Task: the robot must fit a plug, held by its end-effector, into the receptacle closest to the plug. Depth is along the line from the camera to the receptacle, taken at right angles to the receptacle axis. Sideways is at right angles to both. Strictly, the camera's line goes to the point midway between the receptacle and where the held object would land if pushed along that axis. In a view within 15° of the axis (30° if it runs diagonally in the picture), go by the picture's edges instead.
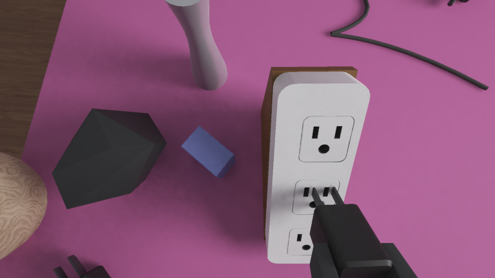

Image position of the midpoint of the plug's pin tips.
(321, 196)

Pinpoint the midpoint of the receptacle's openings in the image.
(315, 198)

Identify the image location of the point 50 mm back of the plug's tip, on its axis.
(356, 271)

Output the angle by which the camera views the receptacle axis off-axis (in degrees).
46°

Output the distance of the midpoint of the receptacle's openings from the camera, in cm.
17.6 cm

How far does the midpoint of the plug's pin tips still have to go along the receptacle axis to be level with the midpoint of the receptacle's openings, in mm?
0 mm

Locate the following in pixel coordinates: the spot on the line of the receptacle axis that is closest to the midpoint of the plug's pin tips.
(315, 198)

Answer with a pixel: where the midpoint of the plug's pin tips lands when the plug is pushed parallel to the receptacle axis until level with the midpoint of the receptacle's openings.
(321, 195)

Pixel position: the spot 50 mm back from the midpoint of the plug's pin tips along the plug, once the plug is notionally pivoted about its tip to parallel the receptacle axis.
(351, 271)

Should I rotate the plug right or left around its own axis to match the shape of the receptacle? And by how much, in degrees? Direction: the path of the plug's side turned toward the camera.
0°

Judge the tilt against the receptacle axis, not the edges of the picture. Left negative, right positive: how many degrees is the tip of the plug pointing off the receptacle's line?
-3°

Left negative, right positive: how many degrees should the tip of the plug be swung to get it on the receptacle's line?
3°

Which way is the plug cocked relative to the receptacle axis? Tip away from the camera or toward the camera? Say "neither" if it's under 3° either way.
neither

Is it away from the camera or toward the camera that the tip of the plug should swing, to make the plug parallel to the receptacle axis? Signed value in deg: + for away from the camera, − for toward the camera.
1
